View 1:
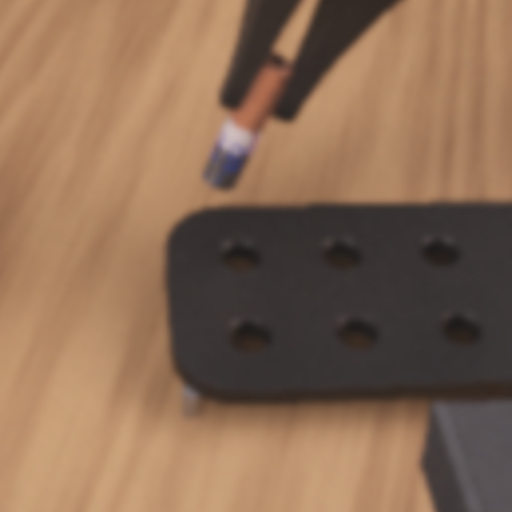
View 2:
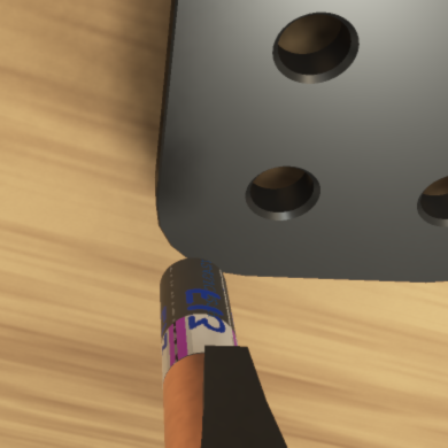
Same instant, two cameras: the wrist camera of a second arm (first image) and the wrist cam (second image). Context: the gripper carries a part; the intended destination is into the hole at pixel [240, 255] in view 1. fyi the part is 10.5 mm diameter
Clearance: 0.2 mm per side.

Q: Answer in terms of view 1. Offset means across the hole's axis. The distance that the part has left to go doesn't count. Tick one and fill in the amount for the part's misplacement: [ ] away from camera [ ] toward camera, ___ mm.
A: Away from camera, 15 mm
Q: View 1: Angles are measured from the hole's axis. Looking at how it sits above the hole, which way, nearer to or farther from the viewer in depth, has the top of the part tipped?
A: Away from the viewer
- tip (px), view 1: (218, 180)
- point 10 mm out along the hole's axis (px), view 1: (242, 230)
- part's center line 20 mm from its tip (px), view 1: (243, 128)
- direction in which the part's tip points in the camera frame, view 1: [-0.32, 0.71, 0.63]
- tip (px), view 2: (192, 286)
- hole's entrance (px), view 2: (282, 194)
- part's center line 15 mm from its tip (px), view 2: (199, 349)
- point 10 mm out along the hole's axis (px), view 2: (293, 239)
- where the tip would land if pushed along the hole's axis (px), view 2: (187, 214)
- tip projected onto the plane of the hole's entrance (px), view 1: (216, 217)
